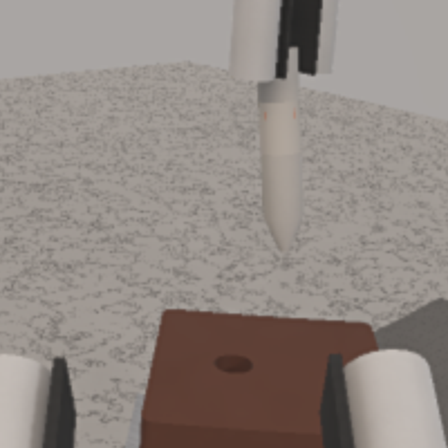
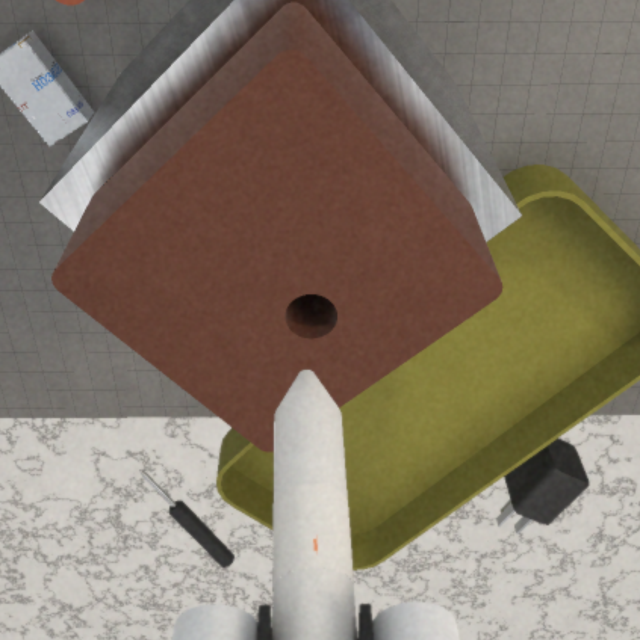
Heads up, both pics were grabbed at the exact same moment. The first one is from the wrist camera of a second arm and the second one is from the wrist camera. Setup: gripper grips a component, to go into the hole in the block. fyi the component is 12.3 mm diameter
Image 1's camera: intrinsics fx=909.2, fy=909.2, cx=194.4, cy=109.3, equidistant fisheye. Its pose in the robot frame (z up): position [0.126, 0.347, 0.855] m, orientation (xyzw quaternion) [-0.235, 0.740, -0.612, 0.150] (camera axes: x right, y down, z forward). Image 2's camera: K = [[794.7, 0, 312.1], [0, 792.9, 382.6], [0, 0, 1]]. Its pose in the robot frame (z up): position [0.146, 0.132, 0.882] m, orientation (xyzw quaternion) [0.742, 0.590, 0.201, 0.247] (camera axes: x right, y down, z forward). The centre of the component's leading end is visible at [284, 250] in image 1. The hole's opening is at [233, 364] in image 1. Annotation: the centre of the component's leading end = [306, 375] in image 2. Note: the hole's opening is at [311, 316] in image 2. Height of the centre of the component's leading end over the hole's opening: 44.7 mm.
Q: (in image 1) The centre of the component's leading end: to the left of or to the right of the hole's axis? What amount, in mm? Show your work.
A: Tip at [284, 250], hole at [233, 364]
Gap along the axis ≈ 44.7 mm
Pushed straight in, it lands at [270, 379]
Its miss has a component of 38.3 px to the right
Scale that way ≈ 3.08 px/mm
Offset = 38.3 / 3.08 = 12.4 mm
Answer: Right, 12.4 mm

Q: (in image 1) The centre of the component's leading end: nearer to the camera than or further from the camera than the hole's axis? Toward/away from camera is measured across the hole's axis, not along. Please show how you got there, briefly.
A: Image 1: tip at [284, 250], hole at [233, 364]
Image 2: tip at [306, 375], hole at [311, 316]
Let g be the gap along the axis, d the offset away from image 1's camera, and s the offset to the right in image 1
s ≈ 12.4 mm
In image 1 it looks 35.4 mm out along the axis: 0.89 g + 0.46 d - 0.01 s = 35.4
In image 2 it looks -1.1 mm across the axis (right is positive): -0.78 d - 0.62 s = -1.1
Solving: g = 44.3 mm, d = -8.4 mm
Answer: Nearer

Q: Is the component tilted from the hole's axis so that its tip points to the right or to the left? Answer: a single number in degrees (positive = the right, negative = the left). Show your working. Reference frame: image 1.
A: Tip at [284, 250]
50 mm back along its center line: [278, 86]
If it were straight, that would be at [300, 88]
The difference has a component of 21.9 px to the left
At about 3.42 px/mm, that's 21.9 / 3.42 = 6.4 mm
Its rear end leans asin(6.4 / 50) = 7° that way, so its tip points to the right
Answer: 7

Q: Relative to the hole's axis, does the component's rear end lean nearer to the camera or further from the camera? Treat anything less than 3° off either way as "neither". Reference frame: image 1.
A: Further

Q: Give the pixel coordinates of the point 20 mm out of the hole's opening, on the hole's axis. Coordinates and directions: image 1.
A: [238, 309]

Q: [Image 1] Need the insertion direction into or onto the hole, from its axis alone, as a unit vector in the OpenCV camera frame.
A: [-0.07, 0.98, 0.21]

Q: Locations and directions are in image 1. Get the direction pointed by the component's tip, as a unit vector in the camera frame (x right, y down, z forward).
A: [0.05, 0.99, 0.12]

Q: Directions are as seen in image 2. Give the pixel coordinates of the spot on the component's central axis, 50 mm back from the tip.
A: [314, 613]

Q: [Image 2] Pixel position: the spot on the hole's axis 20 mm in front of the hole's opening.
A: [311, 363]

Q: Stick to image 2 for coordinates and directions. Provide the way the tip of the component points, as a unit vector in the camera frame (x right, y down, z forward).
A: [-0.03, -0.72, 0.70]

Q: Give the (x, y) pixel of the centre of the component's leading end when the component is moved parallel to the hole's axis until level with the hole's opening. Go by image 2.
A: [306, 263]

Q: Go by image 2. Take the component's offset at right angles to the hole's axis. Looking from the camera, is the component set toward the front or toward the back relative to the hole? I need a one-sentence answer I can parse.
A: It is set toward the front.

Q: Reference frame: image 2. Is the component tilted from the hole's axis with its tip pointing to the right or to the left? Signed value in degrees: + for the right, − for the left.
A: -1
